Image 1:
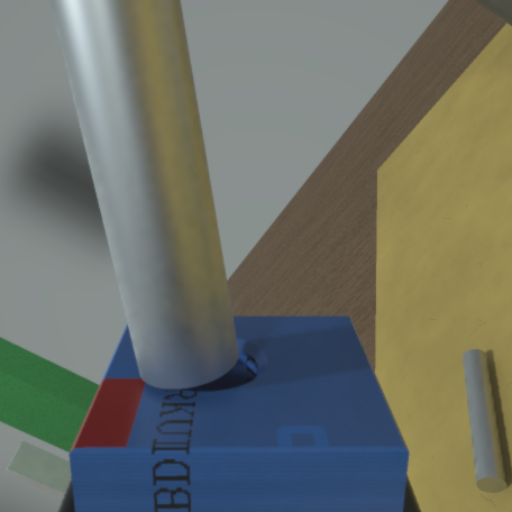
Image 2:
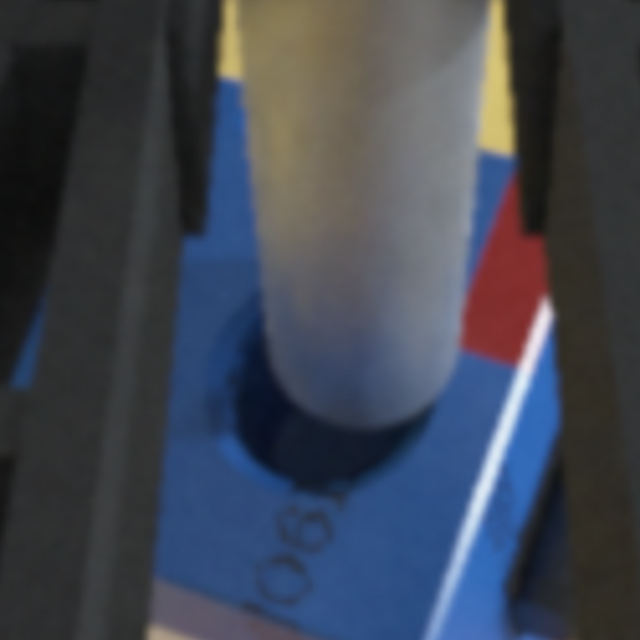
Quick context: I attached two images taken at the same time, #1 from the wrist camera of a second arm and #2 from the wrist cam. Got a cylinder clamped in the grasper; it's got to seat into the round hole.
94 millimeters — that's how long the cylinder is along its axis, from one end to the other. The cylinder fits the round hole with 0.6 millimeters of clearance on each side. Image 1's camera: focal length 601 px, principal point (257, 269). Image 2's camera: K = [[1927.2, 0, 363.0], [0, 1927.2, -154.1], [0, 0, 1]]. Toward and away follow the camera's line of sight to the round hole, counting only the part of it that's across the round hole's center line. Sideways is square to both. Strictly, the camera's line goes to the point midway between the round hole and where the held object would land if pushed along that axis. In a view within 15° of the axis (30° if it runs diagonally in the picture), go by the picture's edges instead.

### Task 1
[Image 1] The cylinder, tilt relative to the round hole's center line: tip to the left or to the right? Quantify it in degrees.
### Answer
Right, 8.6 degrees
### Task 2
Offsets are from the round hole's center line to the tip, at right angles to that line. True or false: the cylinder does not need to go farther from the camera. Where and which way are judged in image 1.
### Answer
False
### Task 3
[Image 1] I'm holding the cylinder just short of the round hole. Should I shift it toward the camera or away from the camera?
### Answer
I should shift it away from the camera.
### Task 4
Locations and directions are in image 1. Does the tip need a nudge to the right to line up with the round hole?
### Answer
Yes
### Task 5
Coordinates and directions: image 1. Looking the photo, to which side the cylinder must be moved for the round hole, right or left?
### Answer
Right
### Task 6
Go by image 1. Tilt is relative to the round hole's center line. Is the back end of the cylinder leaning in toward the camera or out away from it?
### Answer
toward
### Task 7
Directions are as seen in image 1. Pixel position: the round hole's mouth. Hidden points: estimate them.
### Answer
(207, 360)
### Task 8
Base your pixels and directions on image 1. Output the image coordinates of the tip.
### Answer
(189, 360)
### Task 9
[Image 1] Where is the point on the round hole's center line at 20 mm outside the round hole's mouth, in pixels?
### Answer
(205, 243)
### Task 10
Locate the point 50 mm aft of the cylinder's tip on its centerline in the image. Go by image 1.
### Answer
(119, 16)
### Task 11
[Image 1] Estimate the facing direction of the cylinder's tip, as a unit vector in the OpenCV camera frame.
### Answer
[0.13, 0.92, 0.37]
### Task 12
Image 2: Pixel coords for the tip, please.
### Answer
(363, 334)
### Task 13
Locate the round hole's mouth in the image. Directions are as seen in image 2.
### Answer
(321, 378)
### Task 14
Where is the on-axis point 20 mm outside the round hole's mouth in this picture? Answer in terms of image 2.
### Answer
(274, 276)
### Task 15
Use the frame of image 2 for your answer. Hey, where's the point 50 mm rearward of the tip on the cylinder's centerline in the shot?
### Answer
(363, 11)
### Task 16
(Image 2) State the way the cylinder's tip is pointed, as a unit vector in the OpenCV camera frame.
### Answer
[0.00, 0.60, 0.80]
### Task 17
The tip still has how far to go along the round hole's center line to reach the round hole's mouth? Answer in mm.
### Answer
2 mm
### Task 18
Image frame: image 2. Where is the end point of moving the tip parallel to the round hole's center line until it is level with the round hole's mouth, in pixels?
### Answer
(367, 343)
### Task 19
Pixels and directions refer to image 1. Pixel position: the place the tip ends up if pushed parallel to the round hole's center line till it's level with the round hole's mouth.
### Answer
(189, 372)
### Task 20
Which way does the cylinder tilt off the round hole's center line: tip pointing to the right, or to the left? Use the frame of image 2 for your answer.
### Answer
Left
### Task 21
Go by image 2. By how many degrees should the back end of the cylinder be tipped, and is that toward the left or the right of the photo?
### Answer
8.2°, toward the left.
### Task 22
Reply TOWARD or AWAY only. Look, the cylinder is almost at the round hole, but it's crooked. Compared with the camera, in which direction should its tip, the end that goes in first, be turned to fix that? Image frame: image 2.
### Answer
TOWARD
